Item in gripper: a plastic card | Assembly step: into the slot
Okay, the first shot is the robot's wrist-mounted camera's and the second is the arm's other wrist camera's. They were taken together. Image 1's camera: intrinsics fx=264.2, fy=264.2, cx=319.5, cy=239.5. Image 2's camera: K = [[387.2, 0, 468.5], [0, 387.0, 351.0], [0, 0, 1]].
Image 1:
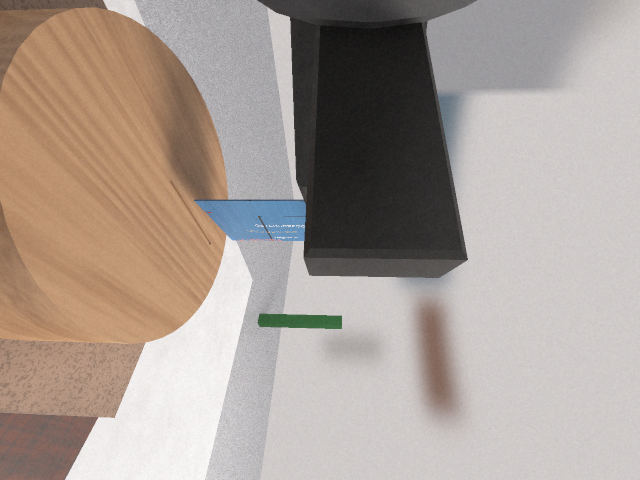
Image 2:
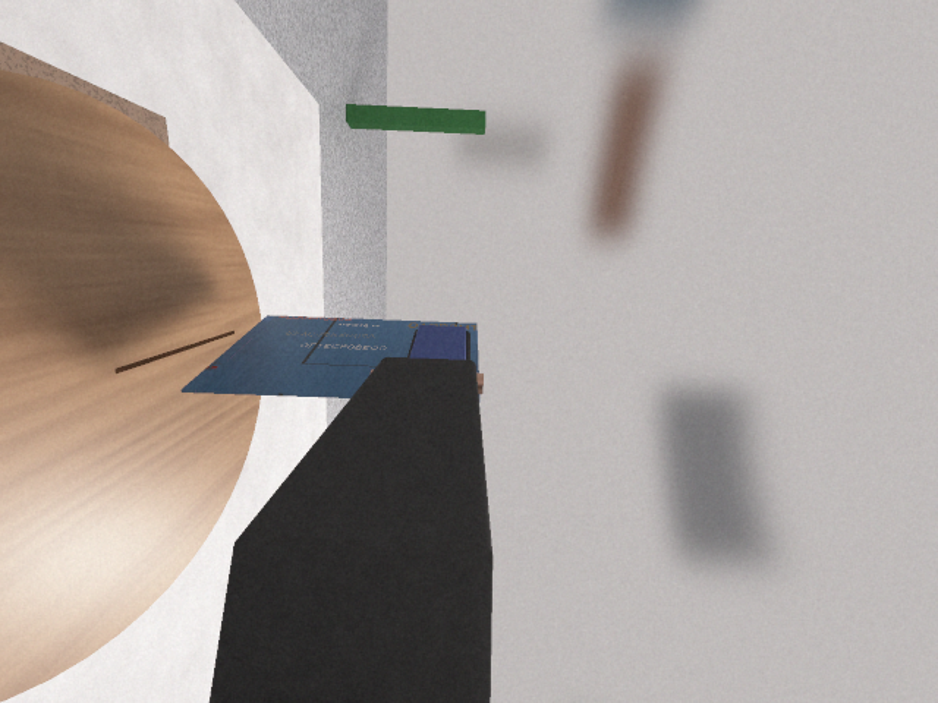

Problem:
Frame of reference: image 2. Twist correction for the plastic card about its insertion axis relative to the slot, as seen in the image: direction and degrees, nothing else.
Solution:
clockwise 15°
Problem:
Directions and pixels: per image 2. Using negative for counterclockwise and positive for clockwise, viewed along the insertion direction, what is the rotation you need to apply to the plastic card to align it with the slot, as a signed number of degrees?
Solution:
+15°
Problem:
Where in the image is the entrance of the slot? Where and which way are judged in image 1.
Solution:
[193, 216]
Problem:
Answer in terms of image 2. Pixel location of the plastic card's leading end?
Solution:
[231, 347]
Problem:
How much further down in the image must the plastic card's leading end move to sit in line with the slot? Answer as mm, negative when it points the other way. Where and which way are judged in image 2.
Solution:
0.8
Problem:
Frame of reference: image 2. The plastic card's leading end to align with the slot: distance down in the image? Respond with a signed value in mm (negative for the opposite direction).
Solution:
0.8
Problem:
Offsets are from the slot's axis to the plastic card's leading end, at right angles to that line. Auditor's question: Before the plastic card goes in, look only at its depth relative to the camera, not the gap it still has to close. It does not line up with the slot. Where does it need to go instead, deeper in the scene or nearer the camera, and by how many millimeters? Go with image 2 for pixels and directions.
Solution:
Nearer the camera, 4.9 mm
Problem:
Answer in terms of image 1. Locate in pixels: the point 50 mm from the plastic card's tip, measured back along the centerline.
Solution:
[299, 223]
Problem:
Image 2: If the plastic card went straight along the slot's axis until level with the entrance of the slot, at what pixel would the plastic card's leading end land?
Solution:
[197, 345]
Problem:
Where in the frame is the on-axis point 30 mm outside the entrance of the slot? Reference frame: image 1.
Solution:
[243, 217]
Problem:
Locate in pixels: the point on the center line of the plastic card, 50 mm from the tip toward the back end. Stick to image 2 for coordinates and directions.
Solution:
[375, 352]
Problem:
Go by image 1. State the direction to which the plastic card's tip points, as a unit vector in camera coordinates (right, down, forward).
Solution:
[-1.00, -0.01, 0.05]
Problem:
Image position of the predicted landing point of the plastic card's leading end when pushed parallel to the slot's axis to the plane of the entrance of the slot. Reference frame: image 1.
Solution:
[196, 222]
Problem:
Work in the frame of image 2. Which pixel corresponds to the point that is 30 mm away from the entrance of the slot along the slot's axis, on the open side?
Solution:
[277, 351]
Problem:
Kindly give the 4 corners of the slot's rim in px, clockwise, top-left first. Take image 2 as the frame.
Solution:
[117, 367], [232, 330], [233, 334], [118, 373]
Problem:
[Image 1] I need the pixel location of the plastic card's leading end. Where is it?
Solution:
[215, 223]
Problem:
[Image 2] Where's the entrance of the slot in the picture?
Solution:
[186, 347]
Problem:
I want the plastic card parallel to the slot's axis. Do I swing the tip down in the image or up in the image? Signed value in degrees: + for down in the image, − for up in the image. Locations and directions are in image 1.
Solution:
0
